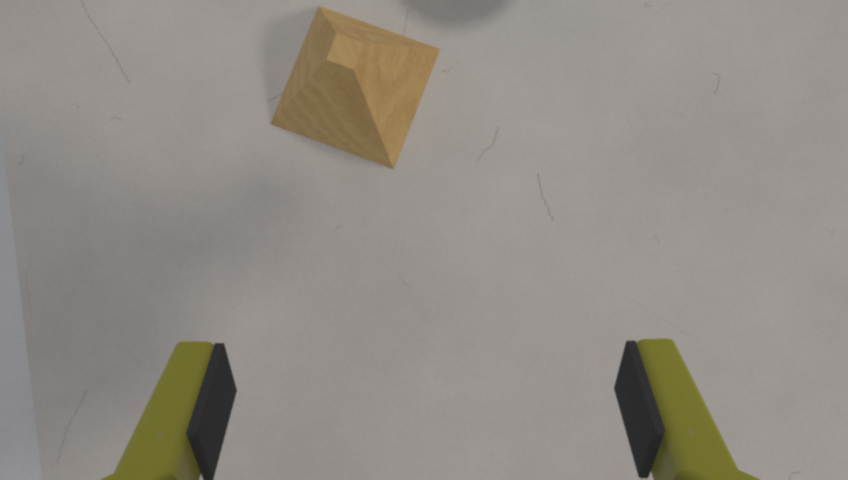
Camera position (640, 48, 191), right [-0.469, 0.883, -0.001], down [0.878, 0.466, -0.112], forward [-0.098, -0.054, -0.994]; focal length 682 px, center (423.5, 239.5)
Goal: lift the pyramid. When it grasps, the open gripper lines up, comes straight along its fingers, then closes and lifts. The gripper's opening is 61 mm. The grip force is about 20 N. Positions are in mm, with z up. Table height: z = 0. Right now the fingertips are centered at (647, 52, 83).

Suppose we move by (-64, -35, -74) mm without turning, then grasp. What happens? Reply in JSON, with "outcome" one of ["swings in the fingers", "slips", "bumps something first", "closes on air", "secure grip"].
{"outcome": "bumps something first"}

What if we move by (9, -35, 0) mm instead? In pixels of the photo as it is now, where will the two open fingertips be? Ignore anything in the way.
(8, 312) and (393, 310)

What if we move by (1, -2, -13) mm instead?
(240, 363) and (586, 361)

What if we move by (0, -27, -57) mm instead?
(201, 296) and (453, 295)

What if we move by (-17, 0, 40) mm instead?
(202, 244) and (805, 241)

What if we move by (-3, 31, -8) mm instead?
(413, 434) and (777, 432)

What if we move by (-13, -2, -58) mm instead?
(315, 297) and (566, 296)

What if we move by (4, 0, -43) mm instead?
(277, 367) and (556, 365)

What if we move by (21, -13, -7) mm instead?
(110, 437) and (480, 435)
